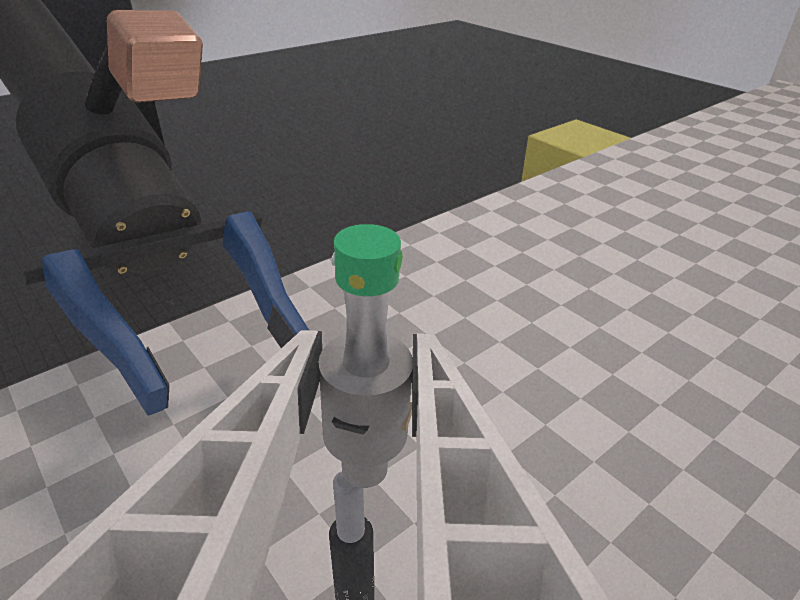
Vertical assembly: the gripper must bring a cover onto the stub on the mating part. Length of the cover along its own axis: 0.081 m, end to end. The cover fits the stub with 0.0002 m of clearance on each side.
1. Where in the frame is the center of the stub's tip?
(347, 479)
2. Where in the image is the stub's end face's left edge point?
(336, 480)
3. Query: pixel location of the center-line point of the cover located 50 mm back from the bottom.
(366, 346)
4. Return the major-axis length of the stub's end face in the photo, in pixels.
22 px
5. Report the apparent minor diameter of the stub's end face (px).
18 px
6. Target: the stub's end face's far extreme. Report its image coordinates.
(347, 470)
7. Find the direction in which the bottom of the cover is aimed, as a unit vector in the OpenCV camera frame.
[-0.04, 0.80, 0.60]
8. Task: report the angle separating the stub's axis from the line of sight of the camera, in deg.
36.1 degrees
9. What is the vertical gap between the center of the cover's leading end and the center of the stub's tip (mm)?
5.7 mm
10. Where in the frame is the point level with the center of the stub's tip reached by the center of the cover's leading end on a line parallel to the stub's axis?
(365, 480)
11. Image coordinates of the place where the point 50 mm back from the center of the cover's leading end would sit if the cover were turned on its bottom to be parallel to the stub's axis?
(360, 345)
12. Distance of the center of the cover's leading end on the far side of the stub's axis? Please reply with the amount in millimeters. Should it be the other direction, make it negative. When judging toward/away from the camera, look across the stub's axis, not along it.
-0.8
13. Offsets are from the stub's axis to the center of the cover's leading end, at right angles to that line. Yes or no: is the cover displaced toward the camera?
Yes
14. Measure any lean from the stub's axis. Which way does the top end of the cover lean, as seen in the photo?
Right
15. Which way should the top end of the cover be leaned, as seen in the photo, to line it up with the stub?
Left
